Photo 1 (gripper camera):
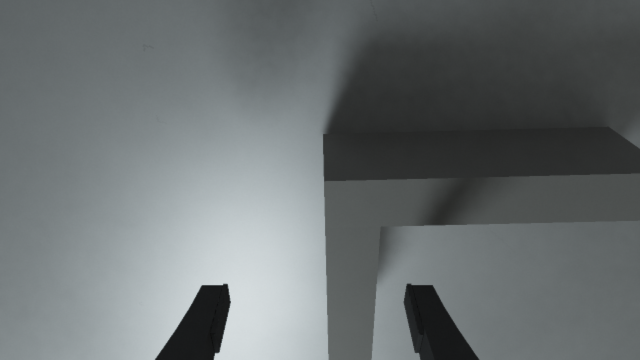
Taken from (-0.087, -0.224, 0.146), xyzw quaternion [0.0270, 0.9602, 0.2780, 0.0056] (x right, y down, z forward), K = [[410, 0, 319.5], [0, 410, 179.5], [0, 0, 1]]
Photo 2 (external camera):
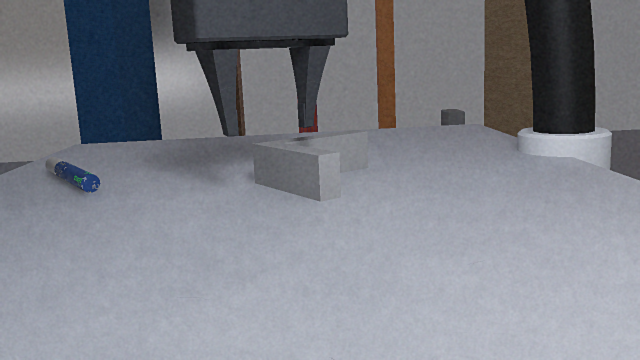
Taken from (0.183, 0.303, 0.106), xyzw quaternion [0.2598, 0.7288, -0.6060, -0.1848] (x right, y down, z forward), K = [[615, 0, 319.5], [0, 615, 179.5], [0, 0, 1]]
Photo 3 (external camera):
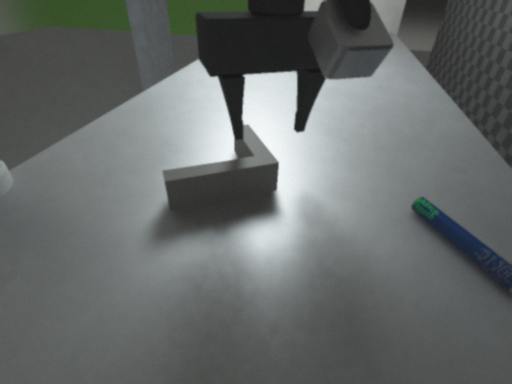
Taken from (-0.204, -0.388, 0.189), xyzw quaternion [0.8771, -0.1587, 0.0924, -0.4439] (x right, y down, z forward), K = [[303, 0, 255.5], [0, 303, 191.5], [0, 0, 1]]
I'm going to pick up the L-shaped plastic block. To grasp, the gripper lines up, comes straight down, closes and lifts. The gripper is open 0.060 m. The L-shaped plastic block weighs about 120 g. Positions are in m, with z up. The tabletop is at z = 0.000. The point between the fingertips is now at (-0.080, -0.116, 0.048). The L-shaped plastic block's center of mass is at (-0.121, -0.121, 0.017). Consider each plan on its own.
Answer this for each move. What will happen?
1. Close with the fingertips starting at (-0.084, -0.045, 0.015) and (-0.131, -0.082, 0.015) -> It slips out as the fingers close.
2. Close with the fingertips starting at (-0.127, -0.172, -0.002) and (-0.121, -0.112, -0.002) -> A finger hits the table on the way in.
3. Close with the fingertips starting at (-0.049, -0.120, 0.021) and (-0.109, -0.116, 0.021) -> It's held firmly, and lifts cleanly.
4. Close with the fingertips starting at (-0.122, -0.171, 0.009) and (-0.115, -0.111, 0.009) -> It's held firmly, and lifts cleanly.
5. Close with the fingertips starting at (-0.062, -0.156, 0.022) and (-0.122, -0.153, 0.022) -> A finger hits the L-shaped plastic block on the way in.
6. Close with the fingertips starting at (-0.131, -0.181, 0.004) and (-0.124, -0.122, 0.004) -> It's held firmly, and lifts cleanly.
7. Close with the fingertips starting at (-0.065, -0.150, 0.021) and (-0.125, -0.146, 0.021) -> A finger hits the L-shaped plastic block on the way in.
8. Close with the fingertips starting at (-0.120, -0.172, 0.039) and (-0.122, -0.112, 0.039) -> The fingers miss it, and close on air.
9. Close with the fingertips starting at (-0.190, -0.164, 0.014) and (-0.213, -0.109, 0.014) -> A finger catches its edge, and pushes it aside.
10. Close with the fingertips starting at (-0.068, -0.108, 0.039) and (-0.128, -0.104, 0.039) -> The fingers miss it, and close on air.
